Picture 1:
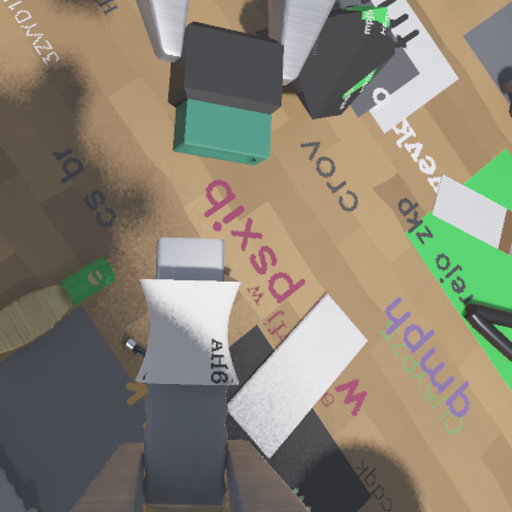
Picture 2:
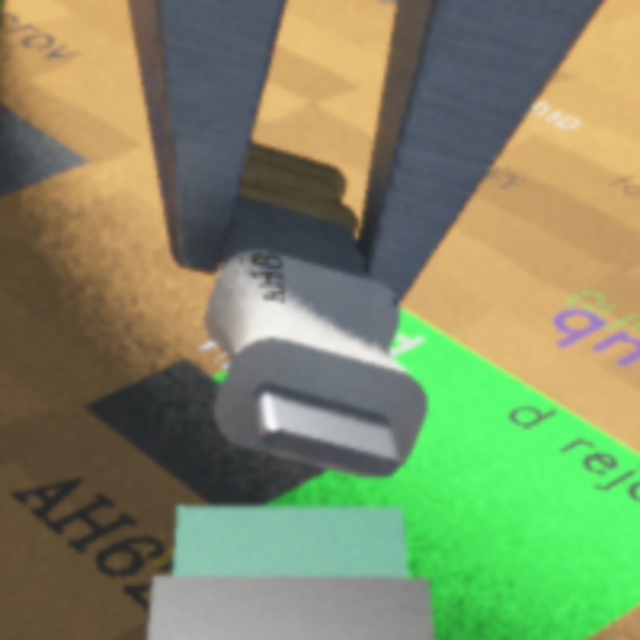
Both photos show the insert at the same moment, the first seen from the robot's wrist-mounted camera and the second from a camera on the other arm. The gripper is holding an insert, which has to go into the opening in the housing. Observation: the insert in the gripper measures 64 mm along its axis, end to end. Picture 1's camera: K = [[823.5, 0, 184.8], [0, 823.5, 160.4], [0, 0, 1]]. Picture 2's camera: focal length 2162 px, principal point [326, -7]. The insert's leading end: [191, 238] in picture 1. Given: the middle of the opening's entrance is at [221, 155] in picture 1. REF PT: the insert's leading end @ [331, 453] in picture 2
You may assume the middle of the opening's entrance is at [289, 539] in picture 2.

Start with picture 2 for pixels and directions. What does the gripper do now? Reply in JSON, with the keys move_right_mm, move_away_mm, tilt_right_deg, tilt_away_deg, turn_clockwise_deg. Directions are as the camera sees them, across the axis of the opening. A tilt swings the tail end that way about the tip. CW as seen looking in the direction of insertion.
{"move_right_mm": -3.9, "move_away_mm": -3.9, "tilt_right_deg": 5, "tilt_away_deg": -6, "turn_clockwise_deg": 19}

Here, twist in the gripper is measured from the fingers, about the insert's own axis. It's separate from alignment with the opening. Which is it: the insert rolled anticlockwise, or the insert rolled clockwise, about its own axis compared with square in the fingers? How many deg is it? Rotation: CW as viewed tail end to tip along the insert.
0°

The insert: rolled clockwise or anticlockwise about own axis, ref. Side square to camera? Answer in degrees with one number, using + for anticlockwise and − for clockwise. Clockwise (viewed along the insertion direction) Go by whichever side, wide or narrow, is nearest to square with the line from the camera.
+30
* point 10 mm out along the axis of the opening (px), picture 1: [218, 201]
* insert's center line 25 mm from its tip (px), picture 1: [187, 361]
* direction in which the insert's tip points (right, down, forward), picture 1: [0.03, -0.99, 0.15]
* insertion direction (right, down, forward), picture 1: [0.07, -0.96, 0.27]
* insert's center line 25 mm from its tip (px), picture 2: [306, 334]
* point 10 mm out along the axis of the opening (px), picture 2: [289, 469]
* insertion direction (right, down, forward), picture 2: [0.02, 0.40, -0.92]
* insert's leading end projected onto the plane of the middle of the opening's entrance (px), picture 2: [335, 574]
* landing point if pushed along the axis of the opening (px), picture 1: [196, 156]
